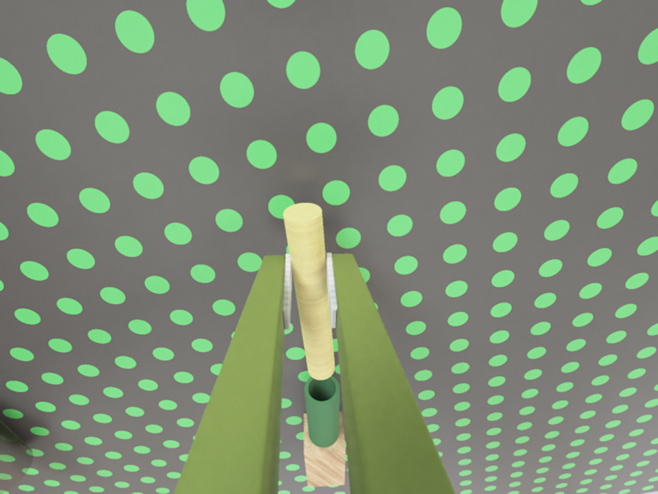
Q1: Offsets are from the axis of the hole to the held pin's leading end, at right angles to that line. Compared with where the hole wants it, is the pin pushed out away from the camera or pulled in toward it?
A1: Pulled in

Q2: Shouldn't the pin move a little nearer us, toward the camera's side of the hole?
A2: No

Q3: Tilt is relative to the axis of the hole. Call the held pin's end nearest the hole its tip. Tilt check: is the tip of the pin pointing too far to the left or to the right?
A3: right

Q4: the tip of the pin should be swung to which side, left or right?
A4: left
